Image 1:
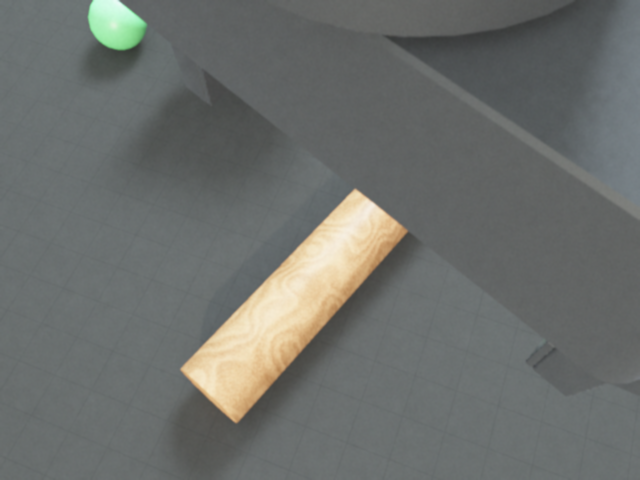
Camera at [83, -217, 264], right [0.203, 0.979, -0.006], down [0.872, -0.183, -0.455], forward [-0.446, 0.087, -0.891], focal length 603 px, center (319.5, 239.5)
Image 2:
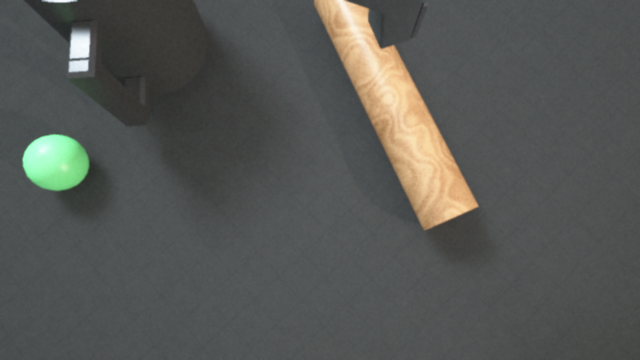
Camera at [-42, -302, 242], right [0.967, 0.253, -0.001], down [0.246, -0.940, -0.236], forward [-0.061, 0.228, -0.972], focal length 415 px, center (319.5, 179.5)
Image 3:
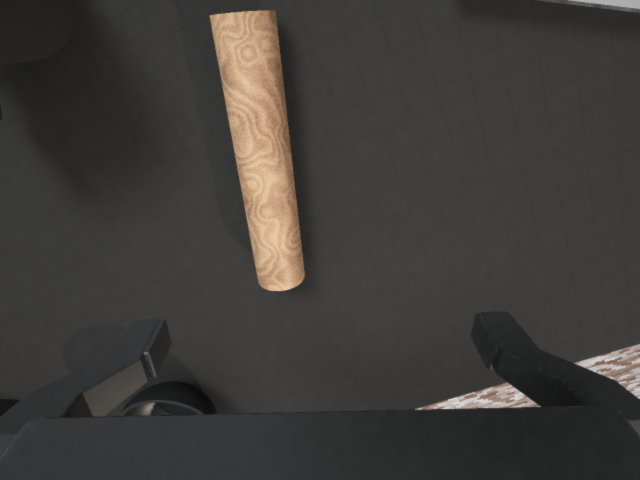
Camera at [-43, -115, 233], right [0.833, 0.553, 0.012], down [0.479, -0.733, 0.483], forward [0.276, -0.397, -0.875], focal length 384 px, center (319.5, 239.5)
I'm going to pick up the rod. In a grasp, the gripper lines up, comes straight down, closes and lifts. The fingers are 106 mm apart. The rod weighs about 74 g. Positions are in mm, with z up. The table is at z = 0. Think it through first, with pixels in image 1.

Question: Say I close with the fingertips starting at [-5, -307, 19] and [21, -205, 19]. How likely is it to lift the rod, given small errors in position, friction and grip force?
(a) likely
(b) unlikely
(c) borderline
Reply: Open fingertips: [67, 365] and [322, 376]
Their height above the table: 19 mm
Way in: clear.
The fingers overlap it by 13 mm from their tips.
They meet a corner or a slope.
That's too steep for friction to hold.
Answer: b
